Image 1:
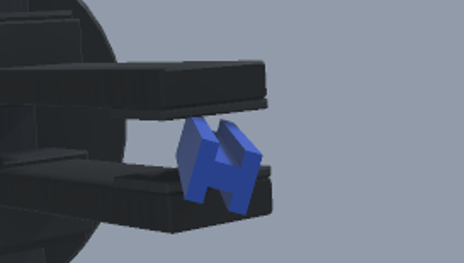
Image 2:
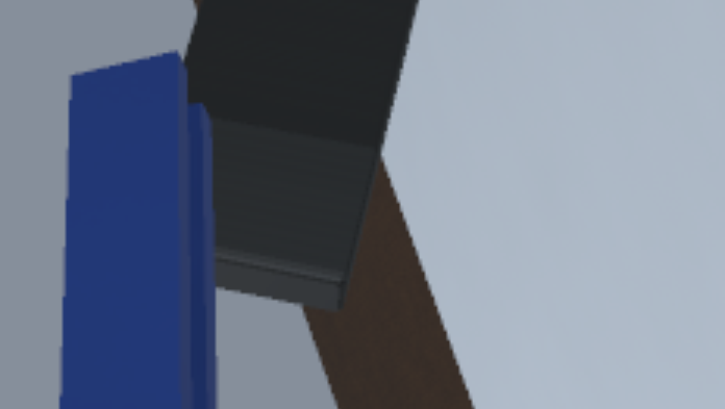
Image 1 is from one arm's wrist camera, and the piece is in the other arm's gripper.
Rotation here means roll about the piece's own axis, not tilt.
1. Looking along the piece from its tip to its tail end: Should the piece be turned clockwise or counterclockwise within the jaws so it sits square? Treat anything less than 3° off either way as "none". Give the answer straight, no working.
Counterclockwise
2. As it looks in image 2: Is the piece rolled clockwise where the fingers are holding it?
No
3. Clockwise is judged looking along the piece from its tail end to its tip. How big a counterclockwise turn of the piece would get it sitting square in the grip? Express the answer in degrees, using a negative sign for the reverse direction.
-19
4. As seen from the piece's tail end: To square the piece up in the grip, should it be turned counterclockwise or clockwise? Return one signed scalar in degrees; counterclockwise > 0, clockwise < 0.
-19
